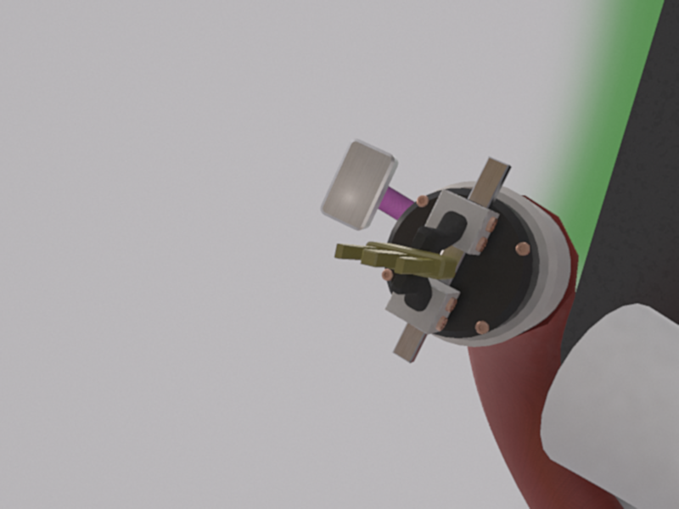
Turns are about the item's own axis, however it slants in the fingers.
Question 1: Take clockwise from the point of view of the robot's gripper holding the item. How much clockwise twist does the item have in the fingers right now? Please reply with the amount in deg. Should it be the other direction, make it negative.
15

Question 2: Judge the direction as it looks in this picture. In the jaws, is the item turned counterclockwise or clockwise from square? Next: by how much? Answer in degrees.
counterclockwise, 15°

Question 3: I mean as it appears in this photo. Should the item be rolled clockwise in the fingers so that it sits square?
yes
